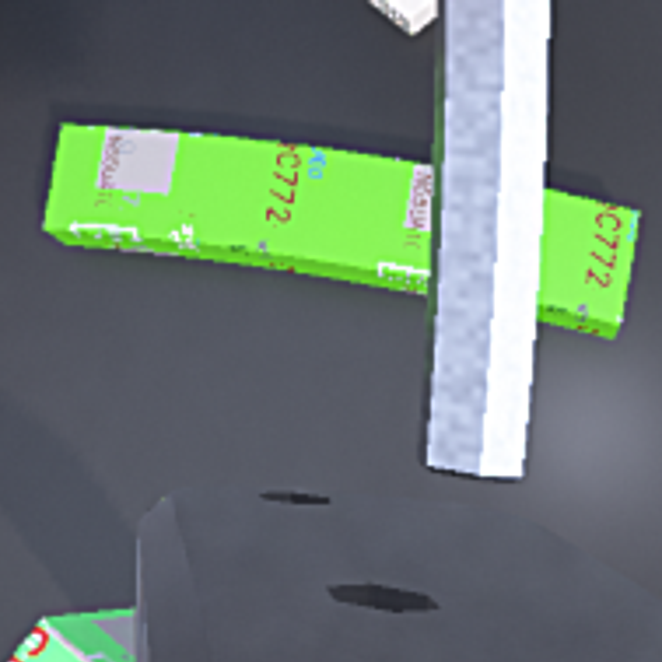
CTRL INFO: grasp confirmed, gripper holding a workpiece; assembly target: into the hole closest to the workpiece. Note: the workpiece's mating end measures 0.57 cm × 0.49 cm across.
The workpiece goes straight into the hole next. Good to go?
Not yet. Turn the workpiece 2.8° counterclockwise, as seen from its rear end. Move the workpiece 3.7 mm left and 2.1 mm closer to the camera. Then slide it straight in.

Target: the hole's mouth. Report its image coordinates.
[382, 597]

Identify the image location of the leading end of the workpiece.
[467, 473]

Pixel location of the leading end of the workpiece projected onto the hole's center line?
[393, 468]

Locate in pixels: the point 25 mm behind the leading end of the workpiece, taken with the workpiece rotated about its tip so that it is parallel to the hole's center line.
[494, 5]

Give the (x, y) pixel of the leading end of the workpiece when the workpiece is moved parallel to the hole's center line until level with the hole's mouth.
[454, 599]
